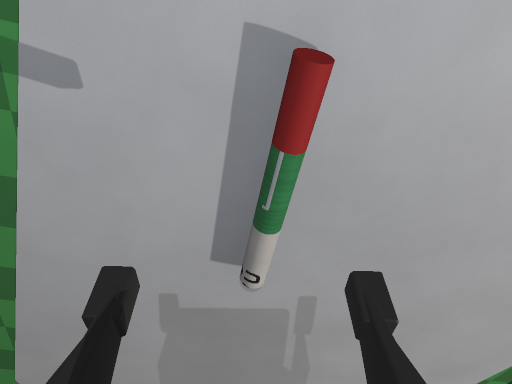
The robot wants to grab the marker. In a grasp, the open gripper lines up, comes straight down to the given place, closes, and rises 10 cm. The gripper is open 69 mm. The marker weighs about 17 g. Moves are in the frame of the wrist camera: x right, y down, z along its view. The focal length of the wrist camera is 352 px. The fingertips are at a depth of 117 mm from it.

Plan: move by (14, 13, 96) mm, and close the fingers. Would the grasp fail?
No

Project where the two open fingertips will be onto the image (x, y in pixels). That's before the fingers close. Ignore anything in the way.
(214, 260) and (328, 263)

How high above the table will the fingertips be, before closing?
7 mm

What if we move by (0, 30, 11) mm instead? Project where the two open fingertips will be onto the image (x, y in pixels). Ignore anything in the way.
(148, 352) and (339, 354)
